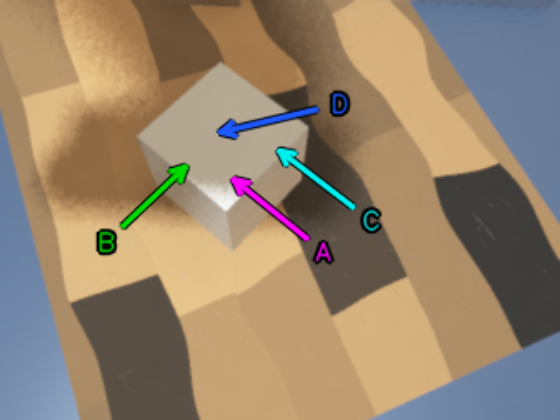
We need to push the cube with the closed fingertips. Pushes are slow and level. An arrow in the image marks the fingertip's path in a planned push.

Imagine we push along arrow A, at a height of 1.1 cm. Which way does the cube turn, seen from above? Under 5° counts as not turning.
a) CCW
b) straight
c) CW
b
